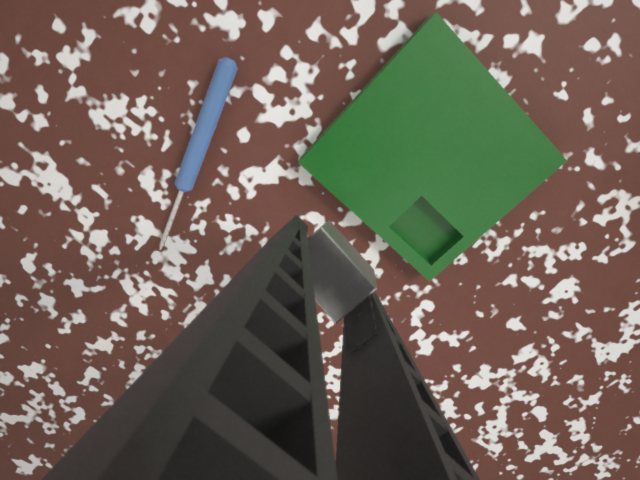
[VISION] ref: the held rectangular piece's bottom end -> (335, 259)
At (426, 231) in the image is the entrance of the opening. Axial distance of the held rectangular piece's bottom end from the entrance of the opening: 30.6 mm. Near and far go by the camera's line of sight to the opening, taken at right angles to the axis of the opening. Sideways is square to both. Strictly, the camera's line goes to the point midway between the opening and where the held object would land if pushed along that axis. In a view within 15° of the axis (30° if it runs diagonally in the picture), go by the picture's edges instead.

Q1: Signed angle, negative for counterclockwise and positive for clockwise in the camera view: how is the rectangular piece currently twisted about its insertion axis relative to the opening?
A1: 4°
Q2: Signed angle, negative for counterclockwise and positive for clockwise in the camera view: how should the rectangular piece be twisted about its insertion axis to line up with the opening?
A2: -4°
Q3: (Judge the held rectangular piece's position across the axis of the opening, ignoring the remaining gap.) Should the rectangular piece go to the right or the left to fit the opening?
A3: It should go to the right.
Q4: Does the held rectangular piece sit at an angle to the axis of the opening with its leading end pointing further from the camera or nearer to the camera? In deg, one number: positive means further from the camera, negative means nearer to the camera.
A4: 17
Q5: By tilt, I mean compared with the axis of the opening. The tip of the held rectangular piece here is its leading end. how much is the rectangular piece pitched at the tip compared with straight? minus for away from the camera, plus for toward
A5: -17°
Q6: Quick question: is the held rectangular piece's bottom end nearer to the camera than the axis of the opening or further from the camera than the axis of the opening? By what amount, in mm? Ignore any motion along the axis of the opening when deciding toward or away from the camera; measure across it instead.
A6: 14.5 mm nearer
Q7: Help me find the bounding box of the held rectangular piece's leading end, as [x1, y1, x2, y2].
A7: [299, 221, 372, 295]
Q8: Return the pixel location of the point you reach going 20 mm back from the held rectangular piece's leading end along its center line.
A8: (331, 268)
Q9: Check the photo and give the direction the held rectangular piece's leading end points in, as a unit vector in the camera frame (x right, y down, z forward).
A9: [0.09, -0.09, 0.99]
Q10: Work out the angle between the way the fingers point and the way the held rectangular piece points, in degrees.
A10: 17
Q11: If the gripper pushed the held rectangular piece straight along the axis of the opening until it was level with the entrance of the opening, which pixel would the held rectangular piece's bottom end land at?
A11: (333, 227)
